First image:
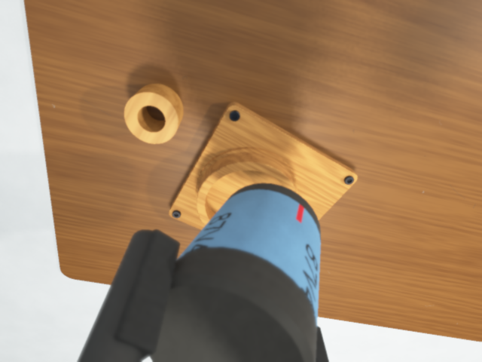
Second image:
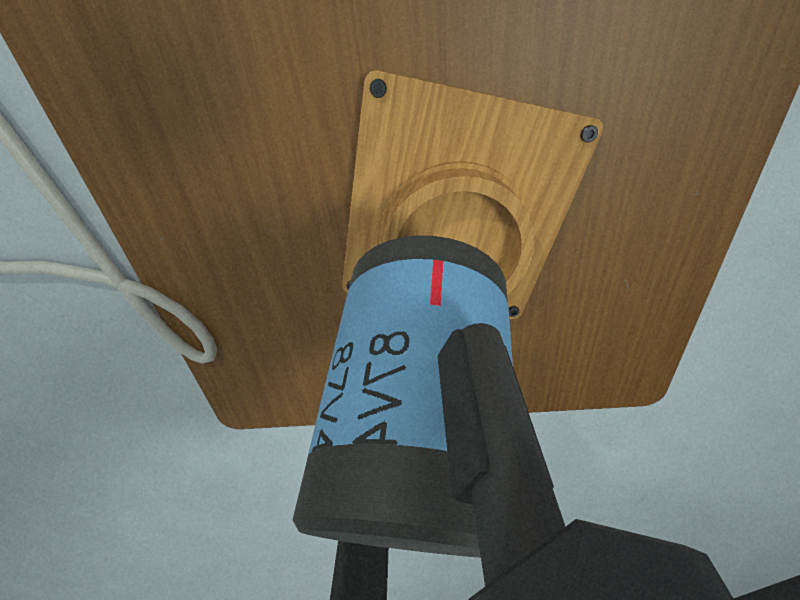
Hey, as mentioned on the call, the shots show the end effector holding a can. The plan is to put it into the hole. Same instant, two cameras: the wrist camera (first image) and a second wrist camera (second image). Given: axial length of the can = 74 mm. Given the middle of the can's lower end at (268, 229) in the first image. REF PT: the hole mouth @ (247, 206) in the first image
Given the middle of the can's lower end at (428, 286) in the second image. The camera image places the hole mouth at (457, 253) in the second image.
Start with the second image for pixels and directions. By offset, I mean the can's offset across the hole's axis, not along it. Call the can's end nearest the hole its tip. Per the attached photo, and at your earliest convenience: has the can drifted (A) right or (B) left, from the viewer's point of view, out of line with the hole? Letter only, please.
B
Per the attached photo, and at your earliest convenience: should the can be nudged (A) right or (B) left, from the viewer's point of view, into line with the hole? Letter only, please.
A
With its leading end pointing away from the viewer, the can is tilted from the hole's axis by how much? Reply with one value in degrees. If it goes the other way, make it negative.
-19
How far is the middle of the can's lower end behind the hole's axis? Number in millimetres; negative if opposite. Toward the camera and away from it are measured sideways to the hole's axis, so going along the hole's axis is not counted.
-8
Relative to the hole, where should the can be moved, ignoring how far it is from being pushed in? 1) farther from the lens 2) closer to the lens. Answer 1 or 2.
1
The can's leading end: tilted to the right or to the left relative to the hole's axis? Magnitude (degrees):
10° right
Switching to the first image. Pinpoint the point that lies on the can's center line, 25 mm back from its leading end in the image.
(257, 256)
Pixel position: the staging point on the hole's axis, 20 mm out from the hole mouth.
(248, 227)
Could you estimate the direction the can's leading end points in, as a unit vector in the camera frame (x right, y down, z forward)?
[0.29, -0.34, 0.89]
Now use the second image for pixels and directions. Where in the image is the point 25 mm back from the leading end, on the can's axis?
(422, 351)
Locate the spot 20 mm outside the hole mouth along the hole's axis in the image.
(463, 277)
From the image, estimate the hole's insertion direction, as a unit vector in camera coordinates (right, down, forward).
[0.00, -0.55, 0.84]
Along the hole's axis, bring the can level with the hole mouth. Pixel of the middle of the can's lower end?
(424, 243)
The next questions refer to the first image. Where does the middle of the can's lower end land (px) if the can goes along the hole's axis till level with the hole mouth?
(262, 190)
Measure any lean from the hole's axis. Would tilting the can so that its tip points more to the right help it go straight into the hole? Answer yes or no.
no
